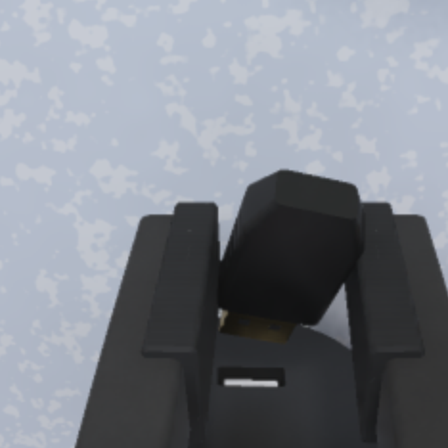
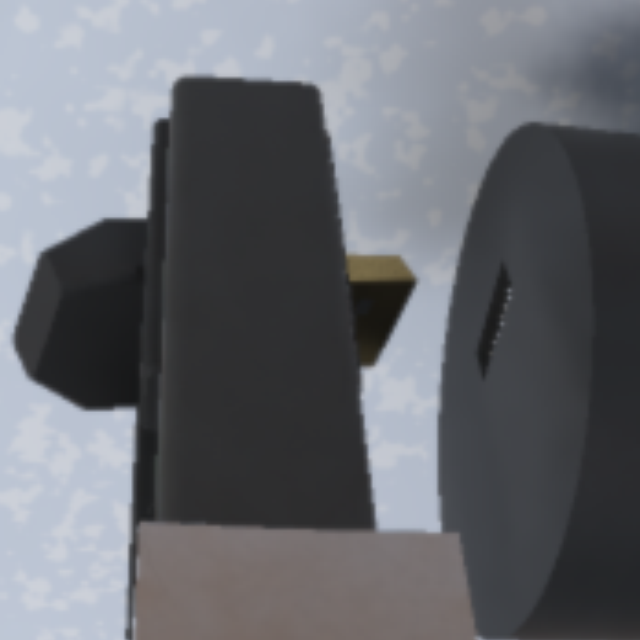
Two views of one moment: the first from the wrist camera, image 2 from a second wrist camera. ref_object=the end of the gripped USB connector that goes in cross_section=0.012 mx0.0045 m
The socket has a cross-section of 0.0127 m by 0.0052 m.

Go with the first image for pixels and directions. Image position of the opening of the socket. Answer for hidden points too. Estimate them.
(251,376)
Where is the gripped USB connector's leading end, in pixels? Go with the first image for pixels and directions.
(253,328)
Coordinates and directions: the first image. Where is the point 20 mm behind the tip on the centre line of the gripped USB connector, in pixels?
(280,270)
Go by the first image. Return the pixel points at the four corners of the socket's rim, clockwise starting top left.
(217,366), (284,367), (286,386), (216,385)
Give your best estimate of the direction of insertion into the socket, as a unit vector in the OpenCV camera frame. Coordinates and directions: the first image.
[-0.05, 0.84, 0.54]
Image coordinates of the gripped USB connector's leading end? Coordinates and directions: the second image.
(387,311)
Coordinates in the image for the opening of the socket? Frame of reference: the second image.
(493,320)
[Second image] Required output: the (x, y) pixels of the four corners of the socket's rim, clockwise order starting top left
(503,258), (511,287), (483,382), (476,352)
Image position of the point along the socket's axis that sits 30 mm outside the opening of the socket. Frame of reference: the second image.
(214,295)
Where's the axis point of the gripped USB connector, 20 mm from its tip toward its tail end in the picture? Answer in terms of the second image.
(224,314)
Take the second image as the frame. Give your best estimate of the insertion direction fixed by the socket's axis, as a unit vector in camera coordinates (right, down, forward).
[0.99, 0.11, 0.09]
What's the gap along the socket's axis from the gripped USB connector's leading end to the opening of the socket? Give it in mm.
12 mm
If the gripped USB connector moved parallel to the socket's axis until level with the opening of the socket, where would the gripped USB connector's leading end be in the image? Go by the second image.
(493,320)
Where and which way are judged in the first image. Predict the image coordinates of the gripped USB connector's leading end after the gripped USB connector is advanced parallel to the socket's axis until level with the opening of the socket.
(251,376)
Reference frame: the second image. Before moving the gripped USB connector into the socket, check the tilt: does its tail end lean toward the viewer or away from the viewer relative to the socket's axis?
Toward
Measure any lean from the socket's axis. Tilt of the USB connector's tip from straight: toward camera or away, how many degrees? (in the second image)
Away, 26°
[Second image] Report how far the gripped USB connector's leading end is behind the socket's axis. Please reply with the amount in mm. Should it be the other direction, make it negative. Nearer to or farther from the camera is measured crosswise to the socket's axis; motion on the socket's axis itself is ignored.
0
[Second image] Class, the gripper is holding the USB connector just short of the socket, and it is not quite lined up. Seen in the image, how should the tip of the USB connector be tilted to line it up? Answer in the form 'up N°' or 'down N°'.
down 5°
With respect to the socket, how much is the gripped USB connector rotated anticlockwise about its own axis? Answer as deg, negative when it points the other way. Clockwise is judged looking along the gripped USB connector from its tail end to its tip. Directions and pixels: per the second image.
-2
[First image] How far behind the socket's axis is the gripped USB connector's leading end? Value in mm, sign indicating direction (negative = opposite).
0
